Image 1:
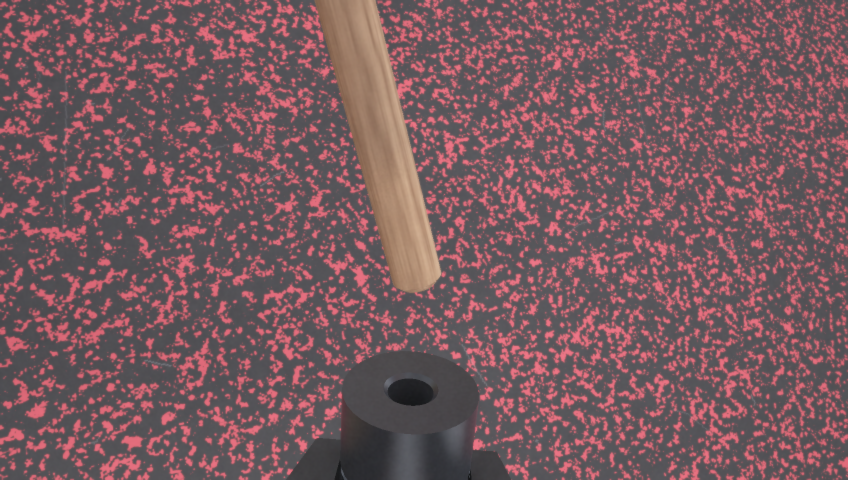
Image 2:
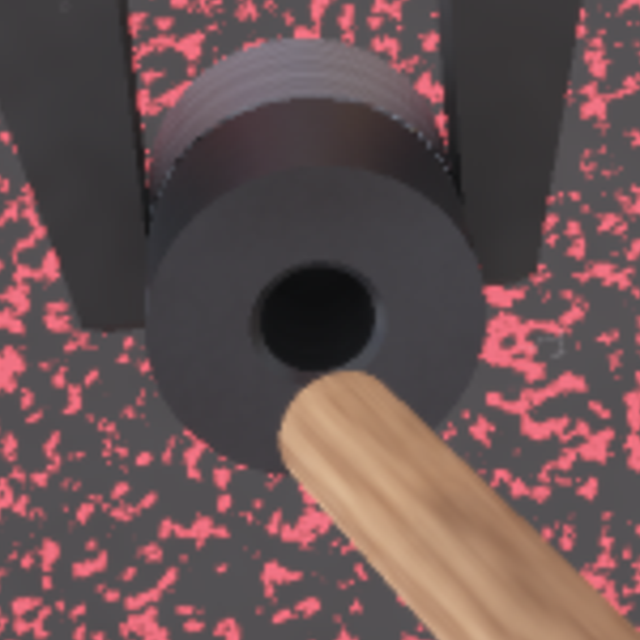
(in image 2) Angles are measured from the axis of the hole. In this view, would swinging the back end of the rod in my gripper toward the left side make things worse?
No
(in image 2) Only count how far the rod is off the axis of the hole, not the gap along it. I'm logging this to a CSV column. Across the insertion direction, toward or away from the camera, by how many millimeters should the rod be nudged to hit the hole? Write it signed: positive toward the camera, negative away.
-2.4
